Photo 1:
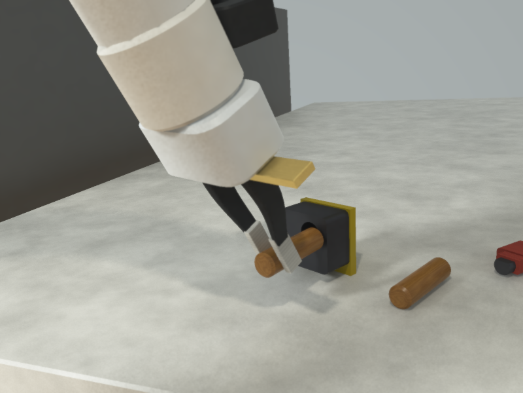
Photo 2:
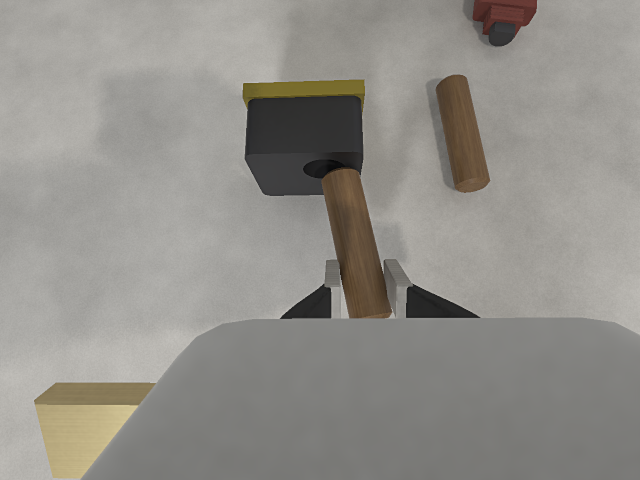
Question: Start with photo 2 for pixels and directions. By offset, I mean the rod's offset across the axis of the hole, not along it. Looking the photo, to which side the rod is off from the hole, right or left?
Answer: Right
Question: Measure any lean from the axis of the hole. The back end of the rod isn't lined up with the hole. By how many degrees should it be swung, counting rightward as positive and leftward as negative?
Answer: -10°
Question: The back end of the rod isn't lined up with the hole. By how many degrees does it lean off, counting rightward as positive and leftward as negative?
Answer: +10°
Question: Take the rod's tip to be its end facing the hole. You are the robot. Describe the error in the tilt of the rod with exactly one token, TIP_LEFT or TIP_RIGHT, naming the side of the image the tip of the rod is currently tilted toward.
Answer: TIP_LEFT
